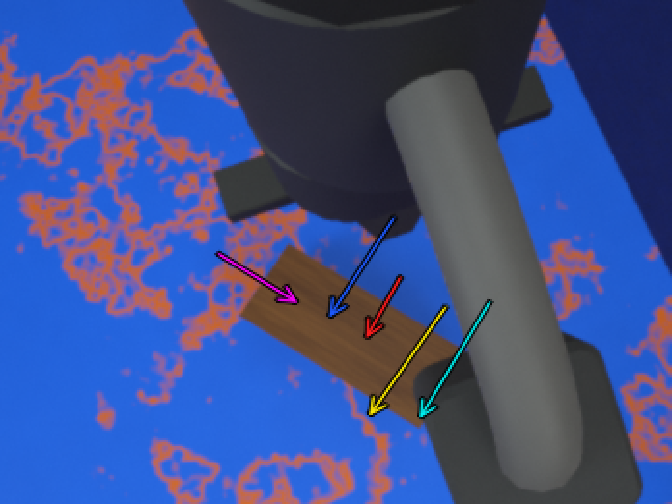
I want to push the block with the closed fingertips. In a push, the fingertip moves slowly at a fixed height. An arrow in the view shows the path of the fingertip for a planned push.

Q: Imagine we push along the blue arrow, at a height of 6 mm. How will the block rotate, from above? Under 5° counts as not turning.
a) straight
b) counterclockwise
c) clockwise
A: b
